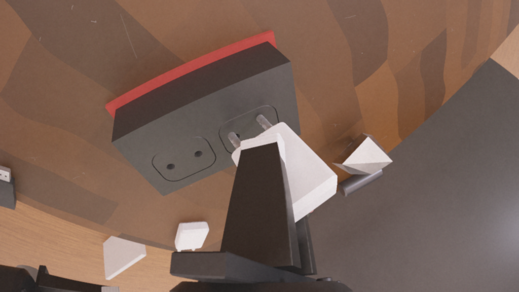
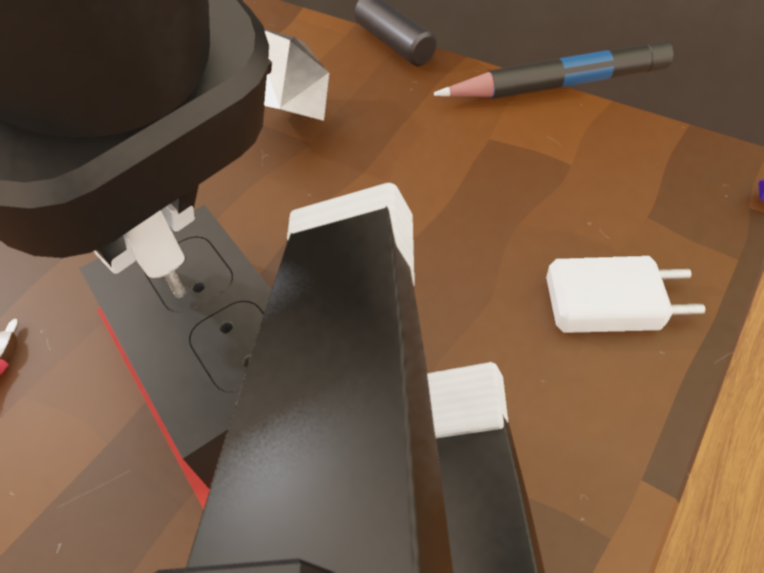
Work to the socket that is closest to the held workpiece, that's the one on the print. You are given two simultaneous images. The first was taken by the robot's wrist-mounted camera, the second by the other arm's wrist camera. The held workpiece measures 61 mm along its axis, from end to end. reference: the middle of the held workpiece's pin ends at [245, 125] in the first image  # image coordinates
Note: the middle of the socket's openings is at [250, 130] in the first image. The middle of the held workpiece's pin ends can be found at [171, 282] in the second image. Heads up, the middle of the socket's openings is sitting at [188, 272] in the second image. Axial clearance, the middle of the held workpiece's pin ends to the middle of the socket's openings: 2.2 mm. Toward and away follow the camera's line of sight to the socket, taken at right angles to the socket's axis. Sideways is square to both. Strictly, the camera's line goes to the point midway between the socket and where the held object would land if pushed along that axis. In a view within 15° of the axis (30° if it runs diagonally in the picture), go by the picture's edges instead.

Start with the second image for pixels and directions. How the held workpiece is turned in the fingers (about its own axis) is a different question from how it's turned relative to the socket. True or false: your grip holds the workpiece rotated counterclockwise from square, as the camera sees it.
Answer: False
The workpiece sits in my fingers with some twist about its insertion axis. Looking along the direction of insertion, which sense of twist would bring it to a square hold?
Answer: Counterclockwise
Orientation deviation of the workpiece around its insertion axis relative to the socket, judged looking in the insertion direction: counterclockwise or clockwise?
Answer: counterclockwise
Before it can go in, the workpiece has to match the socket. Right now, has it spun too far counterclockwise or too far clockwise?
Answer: counterclockwise
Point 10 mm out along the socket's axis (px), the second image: [180, 257]
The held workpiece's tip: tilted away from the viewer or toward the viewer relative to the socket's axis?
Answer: Toward
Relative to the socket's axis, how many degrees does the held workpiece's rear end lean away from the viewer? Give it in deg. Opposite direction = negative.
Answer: 8.6
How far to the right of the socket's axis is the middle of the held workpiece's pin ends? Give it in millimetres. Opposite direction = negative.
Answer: -7.5
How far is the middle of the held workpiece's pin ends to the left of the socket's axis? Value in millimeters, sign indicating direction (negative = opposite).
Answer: 7.5
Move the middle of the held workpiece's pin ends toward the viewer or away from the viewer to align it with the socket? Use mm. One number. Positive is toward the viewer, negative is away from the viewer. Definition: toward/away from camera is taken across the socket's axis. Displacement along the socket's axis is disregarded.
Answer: -2.9
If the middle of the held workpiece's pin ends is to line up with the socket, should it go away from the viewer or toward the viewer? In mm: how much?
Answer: Away, 2.9 mm
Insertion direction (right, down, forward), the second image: [0.05, 0.60, 0.80]
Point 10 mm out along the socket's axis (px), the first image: [256, 141]
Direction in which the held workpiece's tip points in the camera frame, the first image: [-0.50, -0.61, 0.62]
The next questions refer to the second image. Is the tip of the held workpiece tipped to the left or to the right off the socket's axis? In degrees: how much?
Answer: 0.0 degrees
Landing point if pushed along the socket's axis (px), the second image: [173, 285]
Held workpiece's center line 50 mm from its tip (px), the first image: [296, 188]
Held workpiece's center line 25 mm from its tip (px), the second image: [145, 235]
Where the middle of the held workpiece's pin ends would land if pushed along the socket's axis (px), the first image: [243, 123]
